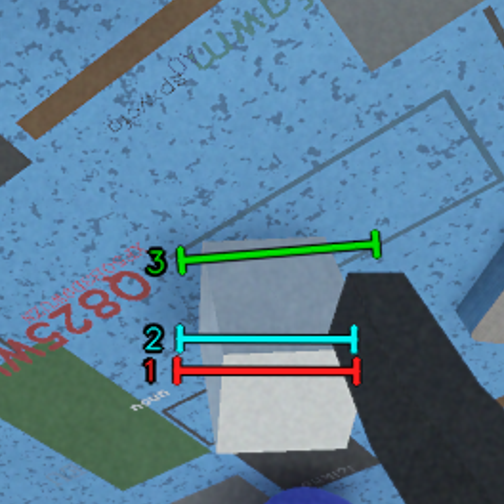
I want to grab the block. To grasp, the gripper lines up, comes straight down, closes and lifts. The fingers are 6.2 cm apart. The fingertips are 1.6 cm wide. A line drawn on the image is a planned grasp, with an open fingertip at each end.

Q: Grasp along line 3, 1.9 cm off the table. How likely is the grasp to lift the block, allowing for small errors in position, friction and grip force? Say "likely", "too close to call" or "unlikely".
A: unlikely
